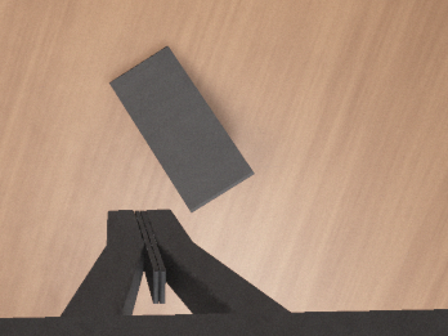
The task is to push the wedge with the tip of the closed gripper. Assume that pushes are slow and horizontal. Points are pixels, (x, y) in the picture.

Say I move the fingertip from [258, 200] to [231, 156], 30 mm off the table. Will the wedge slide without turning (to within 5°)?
No

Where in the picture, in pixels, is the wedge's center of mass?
[187, 139]
